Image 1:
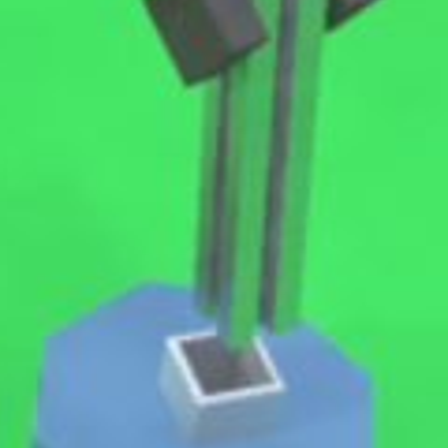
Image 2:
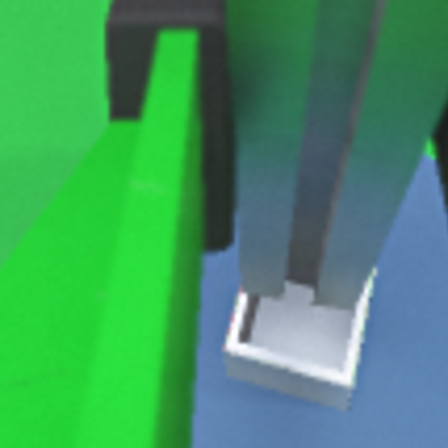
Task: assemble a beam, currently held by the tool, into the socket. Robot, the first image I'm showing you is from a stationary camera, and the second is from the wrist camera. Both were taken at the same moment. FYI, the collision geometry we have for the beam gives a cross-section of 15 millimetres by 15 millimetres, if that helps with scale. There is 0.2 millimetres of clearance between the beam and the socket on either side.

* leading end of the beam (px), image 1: (245, 316)
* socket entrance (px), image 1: (226, 362)
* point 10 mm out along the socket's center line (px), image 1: (233, 329)
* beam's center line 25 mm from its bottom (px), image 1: (252, 218)
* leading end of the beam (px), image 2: (304, 241)
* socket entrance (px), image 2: (302, 299)
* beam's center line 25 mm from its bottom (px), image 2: (311, 197)
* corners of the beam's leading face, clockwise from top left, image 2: (257, 175), (365, 191), (355, 311), (240, 293)
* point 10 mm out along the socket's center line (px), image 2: (303, 277)
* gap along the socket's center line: 16.4 mm
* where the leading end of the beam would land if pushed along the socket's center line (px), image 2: (302, 280)
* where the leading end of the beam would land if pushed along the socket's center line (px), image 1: (233, 371)
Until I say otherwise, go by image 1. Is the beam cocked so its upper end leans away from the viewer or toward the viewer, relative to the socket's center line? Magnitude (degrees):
away, 5 degrees
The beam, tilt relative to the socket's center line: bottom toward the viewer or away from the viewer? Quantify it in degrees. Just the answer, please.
toward, 5 degrees
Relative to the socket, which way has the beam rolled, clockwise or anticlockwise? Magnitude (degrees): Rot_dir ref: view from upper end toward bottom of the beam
anticlockwise, 7 degrees
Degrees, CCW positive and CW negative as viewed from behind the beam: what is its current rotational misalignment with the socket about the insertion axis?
7°
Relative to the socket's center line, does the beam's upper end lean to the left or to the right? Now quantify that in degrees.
left, 6 degrees
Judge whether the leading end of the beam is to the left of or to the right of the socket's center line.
right
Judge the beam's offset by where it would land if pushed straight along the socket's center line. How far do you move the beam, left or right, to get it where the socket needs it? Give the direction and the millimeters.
1.8 mm left
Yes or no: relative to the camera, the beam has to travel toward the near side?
No
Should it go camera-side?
No.
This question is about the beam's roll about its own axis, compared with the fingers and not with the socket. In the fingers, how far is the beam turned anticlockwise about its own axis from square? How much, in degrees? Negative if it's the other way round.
-8
